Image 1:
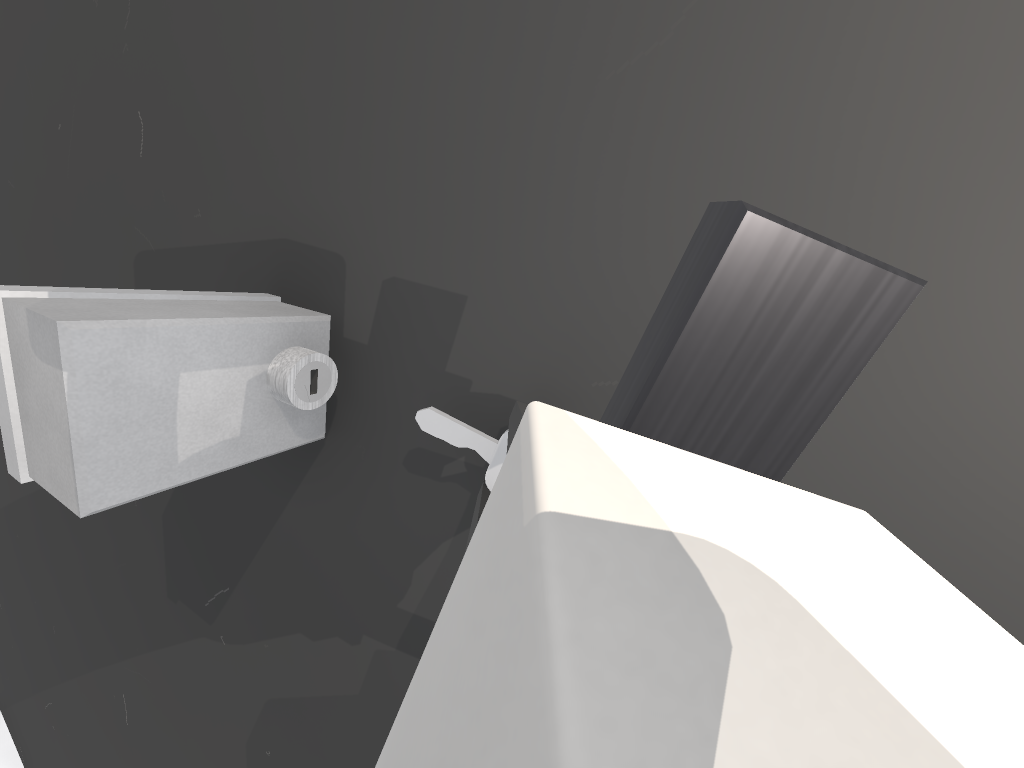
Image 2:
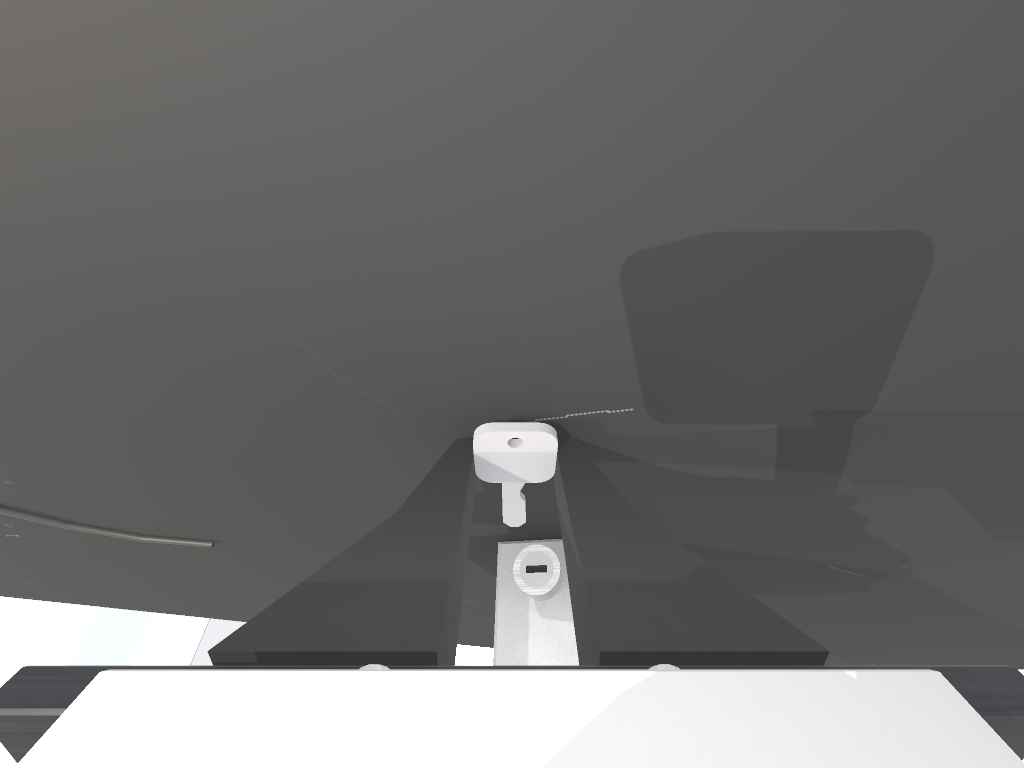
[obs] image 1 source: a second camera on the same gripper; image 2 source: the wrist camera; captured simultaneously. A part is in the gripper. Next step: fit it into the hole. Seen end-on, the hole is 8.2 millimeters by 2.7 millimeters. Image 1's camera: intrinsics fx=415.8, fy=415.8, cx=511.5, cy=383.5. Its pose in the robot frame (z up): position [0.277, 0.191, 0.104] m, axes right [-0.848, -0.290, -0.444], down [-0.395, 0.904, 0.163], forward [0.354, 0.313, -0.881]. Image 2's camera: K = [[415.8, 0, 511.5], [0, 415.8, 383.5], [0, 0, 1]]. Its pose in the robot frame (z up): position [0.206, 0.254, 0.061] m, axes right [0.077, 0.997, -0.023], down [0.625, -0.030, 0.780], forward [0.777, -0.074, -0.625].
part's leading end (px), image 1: [417, 413]
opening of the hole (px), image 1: [313, 381]
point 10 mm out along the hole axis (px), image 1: [336, 390]
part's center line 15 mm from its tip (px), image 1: [463, 437]
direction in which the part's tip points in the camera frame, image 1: [-0.89, -0.43, 0.18]
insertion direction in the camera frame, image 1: [-0.88, -0.25, 0.40]
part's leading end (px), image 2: [514, 524]
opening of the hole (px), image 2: [536, 569]
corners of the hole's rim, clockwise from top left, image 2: [526, 565], [546, 564], [546, 572], [526, 573]
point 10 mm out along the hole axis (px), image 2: [531, 561]
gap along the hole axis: 38.4 mm
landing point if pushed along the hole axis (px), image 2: [536, 559]
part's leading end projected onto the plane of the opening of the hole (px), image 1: [323, 380]
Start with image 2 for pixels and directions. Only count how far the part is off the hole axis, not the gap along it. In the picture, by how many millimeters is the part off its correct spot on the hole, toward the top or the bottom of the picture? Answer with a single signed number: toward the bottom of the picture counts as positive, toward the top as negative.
-3.6 mm
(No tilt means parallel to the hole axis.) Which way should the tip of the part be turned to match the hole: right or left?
Right
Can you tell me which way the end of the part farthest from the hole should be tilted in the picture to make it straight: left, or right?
Left
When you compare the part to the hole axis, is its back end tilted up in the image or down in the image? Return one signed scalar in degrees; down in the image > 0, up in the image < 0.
-9
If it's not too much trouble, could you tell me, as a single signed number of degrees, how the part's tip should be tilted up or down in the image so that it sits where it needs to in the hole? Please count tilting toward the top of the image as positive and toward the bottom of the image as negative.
+9°
